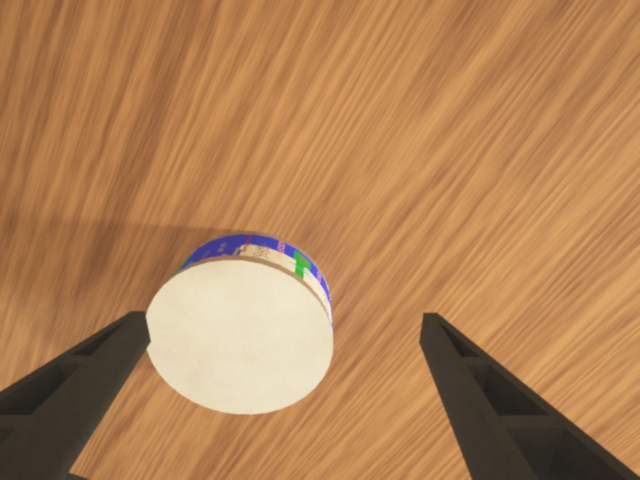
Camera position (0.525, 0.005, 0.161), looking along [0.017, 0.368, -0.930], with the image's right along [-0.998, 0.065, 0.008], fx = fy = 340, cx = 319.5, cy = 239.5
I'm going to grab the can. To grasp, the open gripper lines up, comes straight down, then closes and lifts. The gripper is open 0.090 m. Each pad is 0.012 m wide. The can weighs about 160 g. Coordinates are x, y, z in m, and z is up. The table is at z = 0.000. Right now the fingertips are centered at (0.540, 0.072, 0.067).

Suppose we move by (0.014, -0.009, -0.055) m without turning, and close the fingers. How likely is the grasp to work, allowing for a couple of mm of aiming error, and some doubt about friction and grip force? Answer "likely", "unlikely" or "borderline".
unlikely
